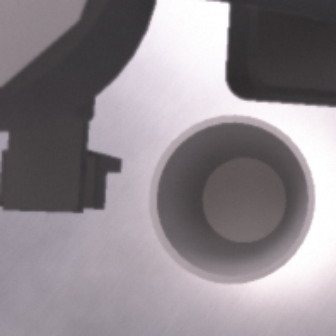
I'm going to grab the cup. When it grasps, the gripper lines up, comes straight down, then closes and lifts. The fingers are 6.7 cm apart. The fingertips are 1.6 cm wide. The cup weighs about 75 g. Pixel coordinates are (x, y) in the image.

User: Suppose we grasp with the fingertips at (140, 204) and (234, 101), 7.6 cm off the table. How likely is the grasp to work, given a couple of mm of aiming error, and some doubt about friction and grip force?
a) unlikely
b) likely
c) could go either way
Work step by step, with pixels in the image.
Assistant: Way in: clear.
The fingers overlap it by 3.5 cm from their tips.
They meet a corner or a slope.
That's too steep for friction to hold.
Answer: a
